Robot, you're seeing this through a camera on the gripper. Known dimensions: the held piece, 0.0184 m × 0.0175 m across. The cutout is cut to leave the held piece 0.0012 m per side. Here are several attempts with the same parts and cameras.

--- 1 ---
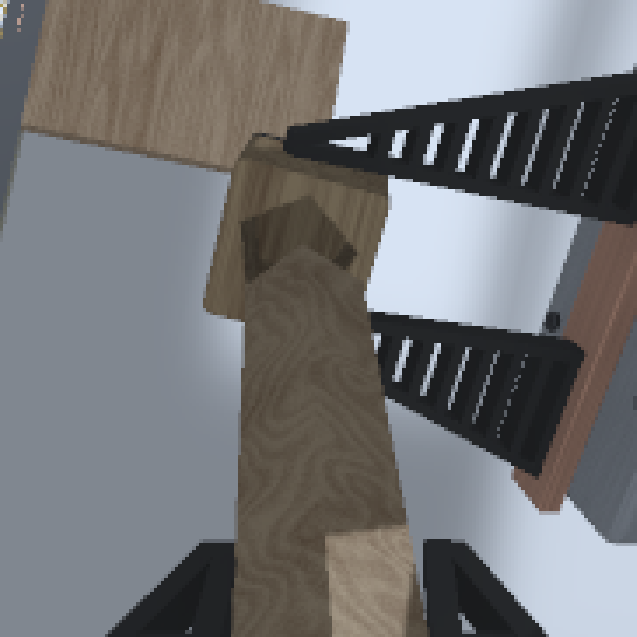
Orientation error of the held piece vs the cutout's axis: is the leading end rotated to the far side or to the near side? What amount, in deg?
near side, 6 deg
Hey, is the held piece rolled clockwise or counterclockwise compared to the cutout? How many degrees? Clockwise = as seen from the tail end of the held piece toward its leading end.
counterclockwise, 16 deg
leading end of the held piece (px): [305, 300]
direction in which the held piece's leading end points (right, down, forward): [-0.08, -0.50, 0.86]

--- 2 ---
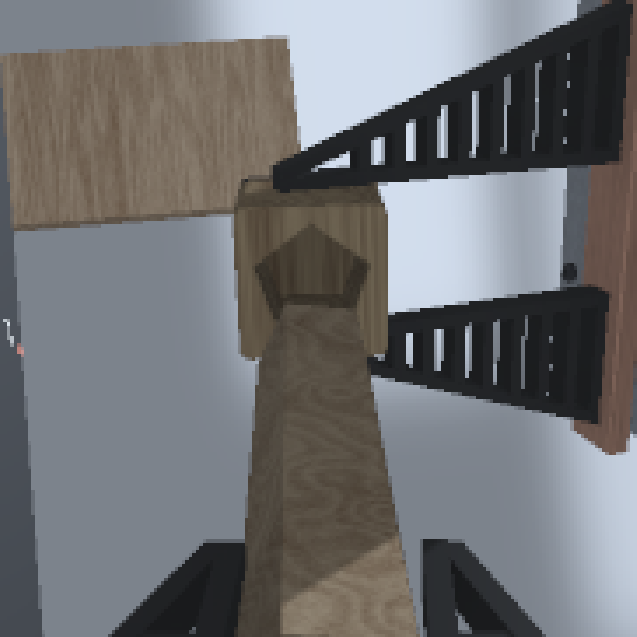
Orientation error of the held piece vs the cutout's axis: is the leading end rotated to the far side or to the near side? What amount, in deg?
0 deg
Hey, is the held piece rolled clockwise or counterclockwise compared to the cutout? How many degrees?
counterclockwise, 28 deg
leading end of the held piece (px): [316, 352]
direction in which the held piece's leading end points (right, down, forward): [-0.06, -0.37, 0.93]

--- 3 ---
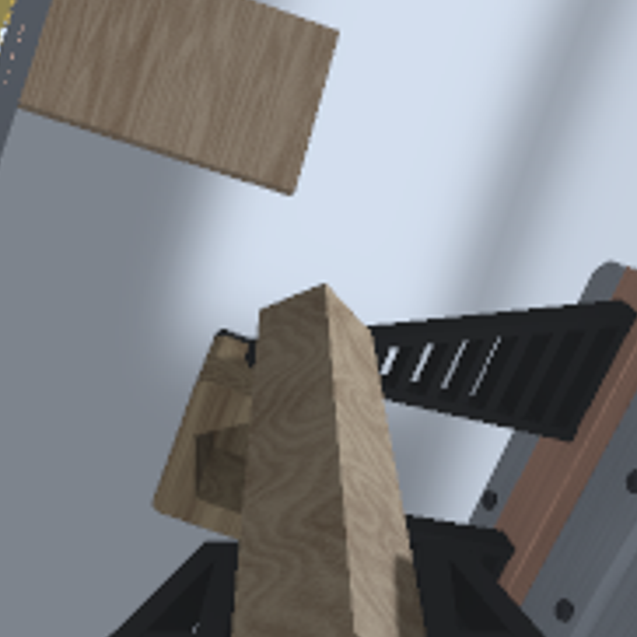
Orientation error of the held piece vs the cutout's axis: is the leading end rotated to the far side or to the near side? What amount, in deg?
near side, 1 deg
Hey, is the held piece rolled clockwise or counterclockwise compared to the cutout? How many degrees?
counterclockwise, 8 deg
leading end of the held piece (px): [311, 338]
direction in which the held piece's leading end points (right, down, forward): [-0.06, -0.41, 0.91]

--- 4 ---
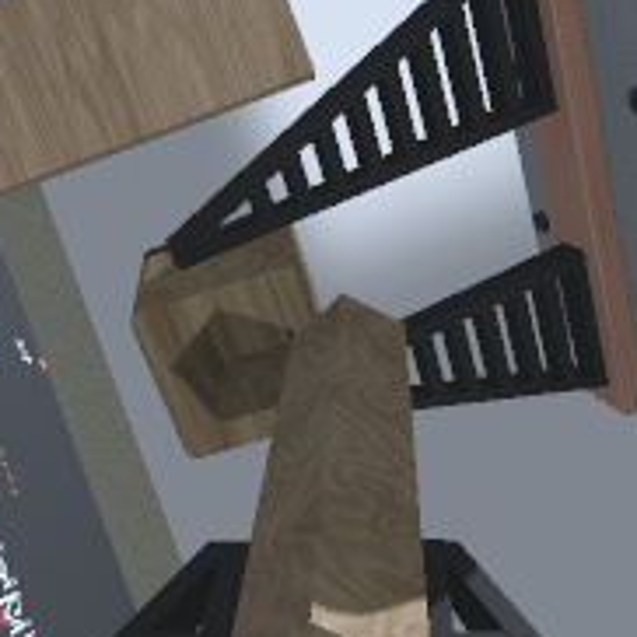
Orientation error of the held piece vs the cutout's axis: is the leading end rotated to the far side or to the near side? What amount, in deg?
far side, 7 deg
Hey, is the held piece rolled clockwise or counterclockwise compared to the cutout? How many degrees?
clockwise, 7 deg
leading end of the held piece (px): [351, 349]
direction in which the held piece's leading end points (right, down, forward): [0.01, -0.38, 0.92]

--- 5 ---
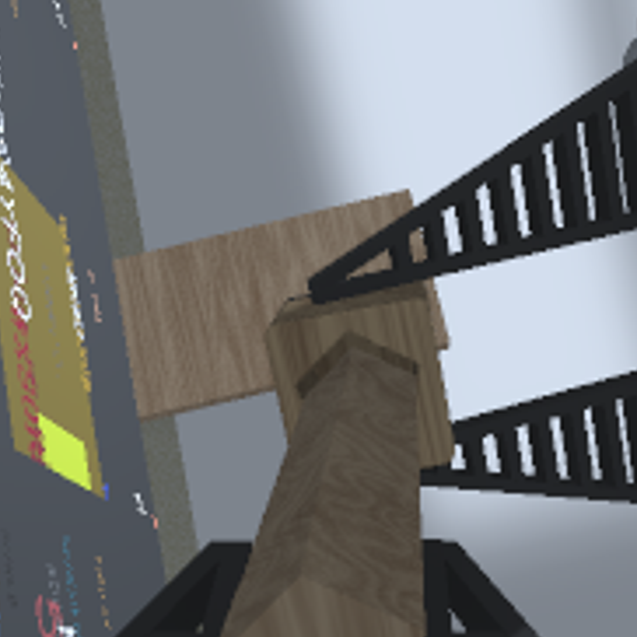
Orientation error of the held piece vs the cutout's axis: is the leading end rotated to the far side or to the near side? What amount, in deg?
0 deg
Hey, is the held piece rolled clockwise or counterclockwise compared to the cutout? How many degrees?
0 deg
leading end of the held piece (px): [364, 402]
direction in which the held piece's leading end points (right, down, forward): [0.04, -0.24, 0.97]

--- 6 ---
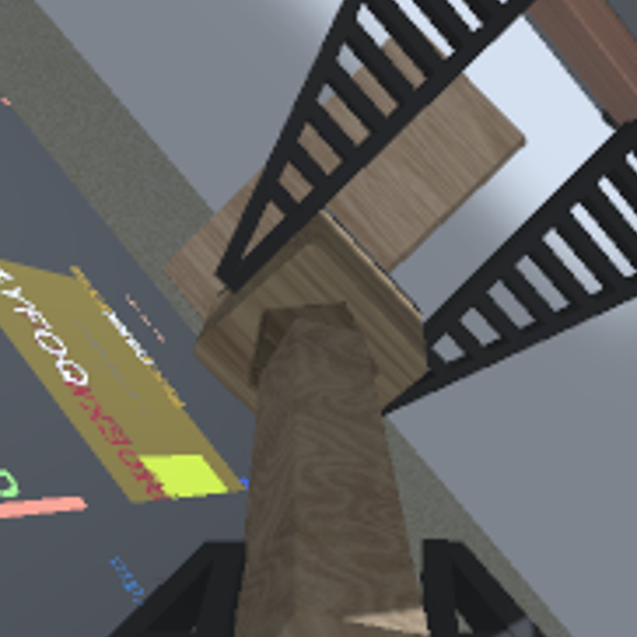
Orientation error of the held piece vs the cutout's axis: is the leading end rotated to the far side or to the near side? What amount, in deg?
far side, 4 deg
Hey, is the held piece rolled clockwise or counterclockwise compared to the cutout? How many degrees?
clockwise, 20 deg
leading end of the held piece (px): [319, 370]
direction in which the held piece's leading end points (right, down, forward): [-0.06, -0.33, 0.94]

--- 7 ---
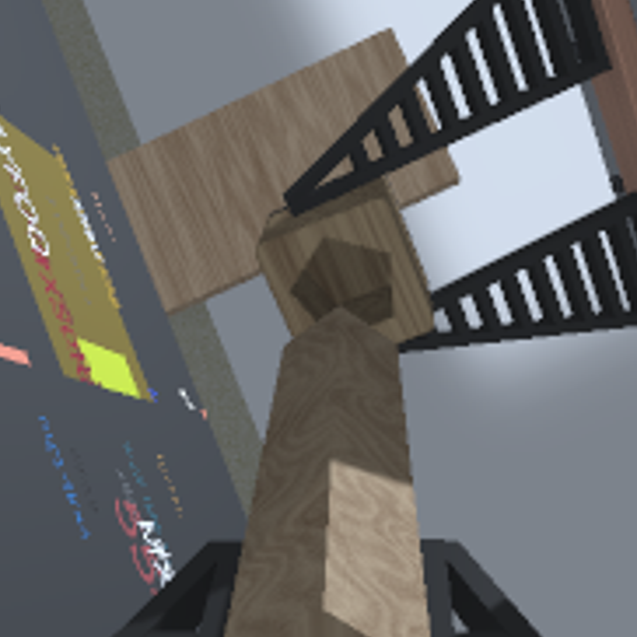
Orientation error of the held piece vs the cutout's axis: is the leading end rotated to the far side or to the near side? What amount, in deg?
far side, 2 deg
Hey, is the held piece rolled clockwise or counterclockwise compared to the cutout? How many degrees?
clockwise, 21 deg
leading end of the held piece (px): [340, 362]
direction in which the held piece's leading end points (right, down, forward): [-0.01, -0.35, 0.94]

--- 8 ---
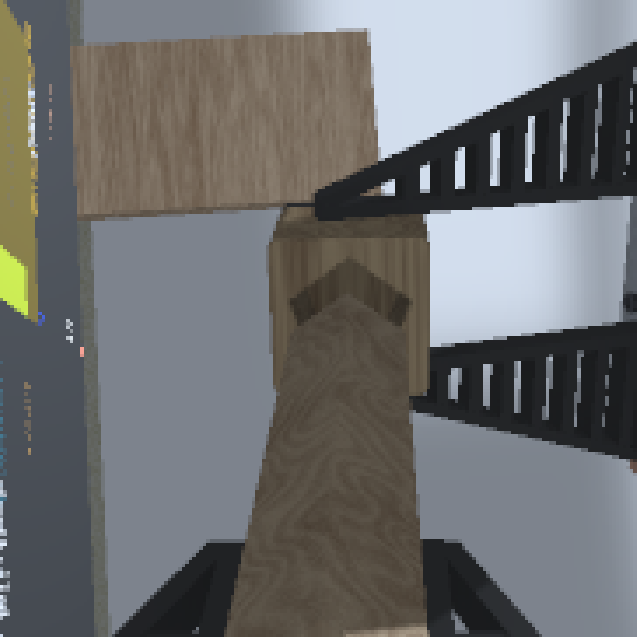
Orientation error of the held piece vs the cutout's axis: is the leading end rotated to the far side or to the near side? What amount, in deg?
0 deg
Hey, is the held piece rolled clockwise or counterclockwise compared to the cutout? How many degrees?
0 deg
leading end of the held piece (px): [348, 349]
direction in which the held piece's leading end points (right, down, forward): [0.01, -0.38, 0.92]
